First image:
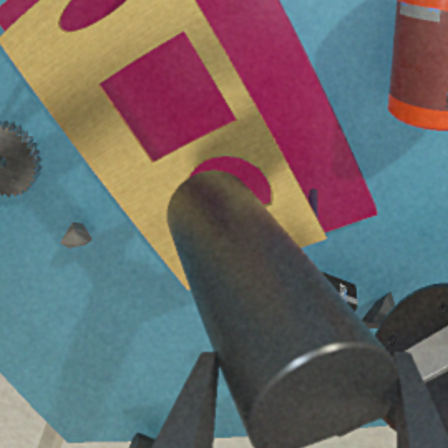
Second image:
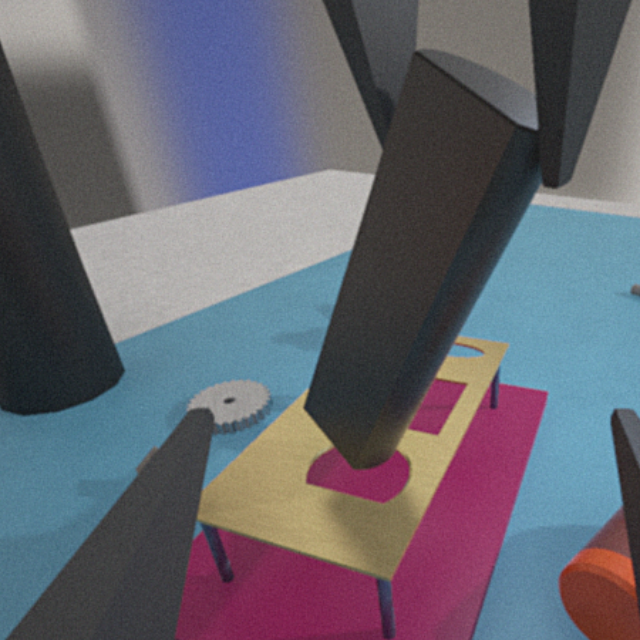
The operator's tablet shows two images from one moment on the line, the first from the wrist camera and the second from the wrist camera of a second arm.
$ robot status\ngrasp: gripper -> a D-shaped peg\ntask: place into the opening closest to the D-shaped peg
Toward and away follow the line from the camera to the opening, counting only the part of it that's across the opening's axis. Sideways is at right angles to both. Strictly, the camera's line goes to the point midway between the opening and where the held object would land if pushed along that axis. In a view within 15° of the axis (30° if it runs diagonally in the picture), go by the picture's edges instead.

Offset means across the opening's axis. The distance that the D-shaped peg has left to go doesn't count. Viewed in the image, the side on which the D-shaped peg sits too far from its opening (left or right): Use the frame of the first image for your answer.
Left

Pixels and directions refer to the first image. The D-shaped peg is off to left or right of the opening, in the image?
Left

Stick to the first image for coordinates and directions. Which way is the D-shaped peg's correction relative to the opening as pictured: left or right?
Right

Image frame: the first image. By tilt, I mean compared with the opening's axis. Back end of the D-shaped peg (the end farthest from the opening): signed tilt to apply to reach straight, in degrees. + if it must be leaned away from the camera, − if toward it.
17°

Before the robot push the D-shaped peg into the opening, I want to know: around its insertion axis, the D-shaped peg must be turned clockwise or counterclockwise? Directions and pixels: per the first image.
Counterclockwise

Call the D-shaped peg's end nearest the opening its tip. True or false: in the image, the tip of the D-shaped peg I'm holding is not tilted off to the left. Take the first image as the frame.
False
